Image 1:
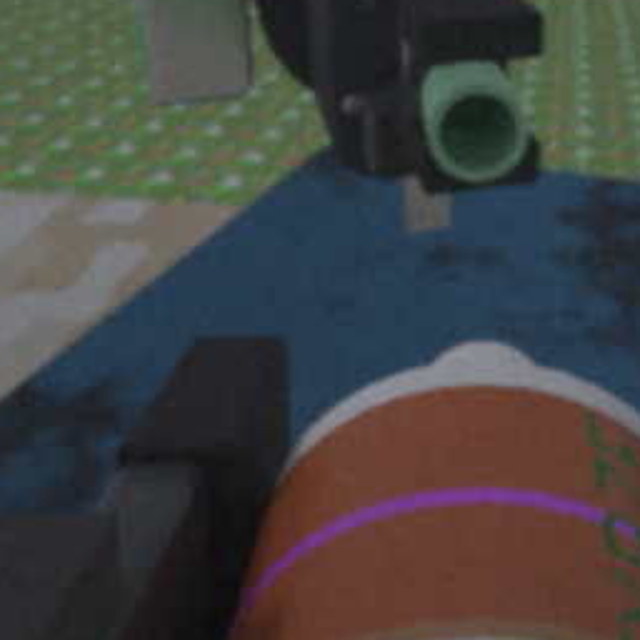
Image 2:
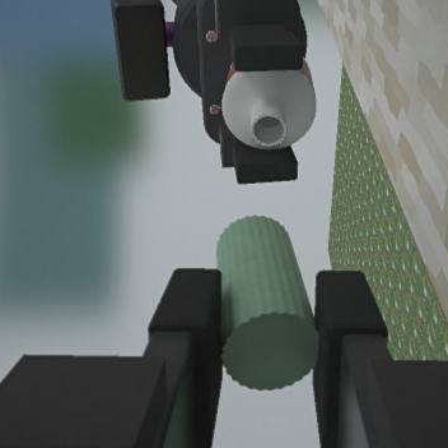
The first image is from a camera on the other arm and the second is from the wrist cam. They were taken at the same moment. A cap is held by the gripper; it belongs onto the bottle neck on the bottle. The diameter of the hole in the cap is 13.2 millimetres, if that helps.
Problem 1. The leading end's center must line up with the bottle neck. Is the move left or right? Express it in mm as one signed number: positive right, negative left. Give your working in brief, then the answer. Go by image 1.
Leading end at (478, 132), bottle neck at (483, 393)
Gap along the axis ≈ 63.6 mm
Pushed straight on, it lands at (472, 372)
Its miss has a component of 11.5 px left
Scale that way ≈ 9.79 px/mm
Offset = 11.5 / 9.79 = 1.2 mm
So: +1.2
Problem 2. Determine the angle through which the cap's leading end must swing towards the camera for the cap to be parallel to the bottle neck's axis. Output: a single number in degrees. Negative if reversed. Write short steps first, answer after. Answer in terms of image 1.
Leading end at (478, 132)
30 mm back along its center line: (465, 94)
If it were straight, that would be at (480, 73)
The difference has a component of 20.3 px away from the camera
At about 4.85 px/mm, that's 20.3 / 4.85 = 4.2 mm
Its rear end leans asin(4.2 / 30) = 8° that way, so its leading end points towards the camera
So: -8
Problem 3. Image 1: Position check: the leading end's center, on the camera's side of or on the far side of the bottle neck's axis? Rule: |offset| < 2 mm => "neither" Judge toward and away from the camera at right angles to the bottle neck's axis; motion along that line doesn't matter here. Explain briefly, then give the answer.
Image 1: leading end at (478, 132), bottle neck at (483, 393)
Image 2: leading end at (253, 247), bottle neck at (268, 130)
Let g be the gap along the axis, d the offset away from image 1's camera, and s the offset to the right in image 1
s ≈ -1.2 mm
In image 1 it looks 40.5 mm out along the axis: 0.61 g - 0.8 d - 0.01 s = 40.5
In image 2 it looks -2.5 mm across the axis (right is positive): 1.0 d + 0.02 s = -2.5
Solving: g = 63.1 mm, d = -2.5 mm
So: camera's side
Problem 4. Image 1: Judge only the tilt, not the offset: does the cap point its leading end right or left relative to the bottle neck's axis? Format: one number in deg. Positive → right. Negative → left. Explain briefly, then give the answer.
Leading end at (478, 132)
30 mm back along its center line: (465, 94)
If it were straight, that would be at (480, 73)
The difference has a component of 14.2 px left
At about 5.12 px/mm, that's 14.2 / 5.12 = 2.8 mm
Its rear end leans asin(2.8 / 30) = 5° that way, so its leading end points right
So: +5
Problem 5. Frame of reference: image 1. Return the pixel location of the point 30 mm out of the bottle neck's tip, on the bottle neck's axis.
(484, 247)
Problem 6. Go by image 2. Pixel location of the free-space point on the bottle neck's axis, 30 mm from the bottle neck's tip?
(267, 175)
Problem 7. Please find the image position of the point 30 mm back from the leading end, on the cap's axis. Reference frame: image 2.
(271, 349)
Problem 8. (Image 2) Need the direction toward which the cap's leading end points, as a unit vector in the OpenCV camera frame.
[-0.14, -0.36, 0.92]
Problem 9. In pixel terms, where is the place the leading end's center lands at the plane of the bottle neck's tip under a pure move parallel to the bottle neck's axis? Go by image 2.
(261, 126)
